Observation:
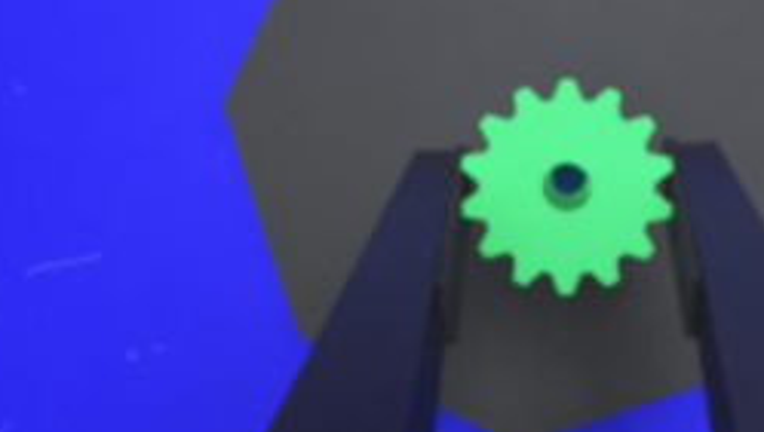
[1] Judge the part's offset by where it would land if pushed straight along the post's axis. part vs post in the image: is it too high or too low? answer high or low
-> low
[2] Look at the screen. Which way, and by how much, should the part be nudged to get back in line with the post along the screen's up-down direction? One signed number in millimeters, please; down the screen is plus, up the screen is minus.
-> -0.8 mm
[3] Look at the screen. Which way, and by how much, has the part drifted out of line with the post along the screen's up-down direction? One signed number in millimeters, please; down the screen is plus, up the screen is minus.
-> +0.8 mm
